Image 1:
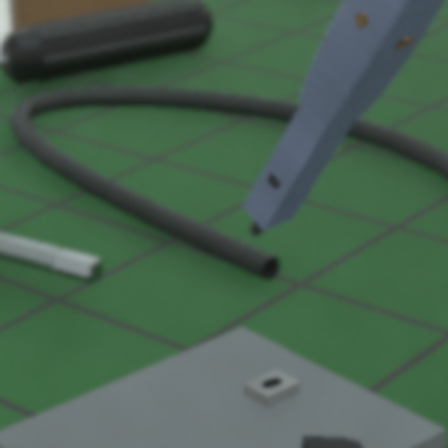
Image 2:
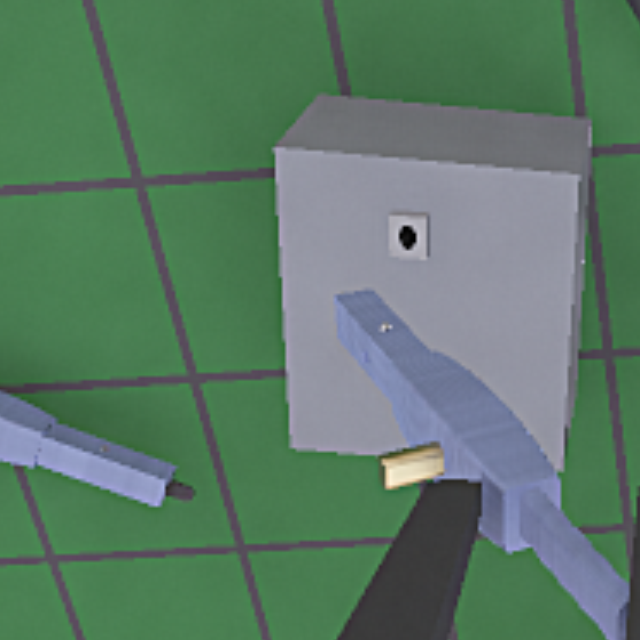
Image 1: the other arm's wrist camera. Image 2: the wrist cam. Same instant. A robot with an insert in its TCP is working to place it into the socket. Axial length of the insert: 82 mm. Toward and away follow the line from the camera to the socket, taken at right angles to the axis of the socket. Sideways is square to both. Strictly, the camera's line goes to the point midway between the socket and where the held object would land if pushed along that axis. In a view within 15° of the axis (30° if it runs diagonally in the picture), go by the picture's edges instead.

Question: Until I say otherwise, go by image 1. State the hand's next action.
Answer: Swing the insert's tail end 22.7° left and 22.5° farther from the camera, pivoting on its tip. Turn it 3.2° clockwise, as seen from its tail end. Move the insert 2 mm right and 3 mm closer to the camera. Then slide it straight in.
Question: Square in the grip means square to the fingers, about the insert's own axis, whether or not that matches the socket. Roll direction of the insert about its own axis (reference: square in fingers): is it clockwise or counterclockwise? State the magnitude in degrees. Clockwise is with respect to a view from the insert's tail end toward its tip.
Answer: Unclear from this view: probably between 20.0° clockwise and 15.0° counterclockwise. I'd look again from closer, or from another side.
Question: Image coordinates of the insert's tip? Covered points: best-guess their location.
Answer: (255, 232)
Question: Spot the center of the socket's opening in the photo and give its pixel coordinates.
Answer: (272, 382)
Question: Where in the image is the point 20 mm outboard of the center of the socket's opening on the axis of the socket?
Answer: (271, 270)
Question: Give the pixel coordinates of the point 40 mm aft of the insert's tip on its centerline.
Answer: (369, 42)
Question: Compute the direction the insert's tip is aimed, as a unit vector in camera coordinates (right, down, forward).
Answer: [-0.29, 0.59, 0.75]
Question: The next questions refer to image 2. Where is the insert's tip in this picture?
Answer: (343, 300)
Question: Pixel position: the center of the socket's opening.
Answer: (407, 237)
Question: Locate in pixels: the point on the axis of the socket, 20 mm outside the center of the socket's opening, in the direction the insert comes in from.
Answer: (380, 291)
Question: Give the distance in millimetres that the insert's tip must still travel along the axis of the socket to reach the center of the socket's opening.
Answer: 25 mm
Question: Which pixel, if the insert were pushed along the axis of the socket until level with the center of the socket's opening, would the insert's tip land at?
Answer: (380, 232)
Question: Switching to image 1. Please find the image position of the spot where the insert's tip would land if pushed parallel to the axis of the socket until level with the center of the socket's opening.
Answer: (256, 372)
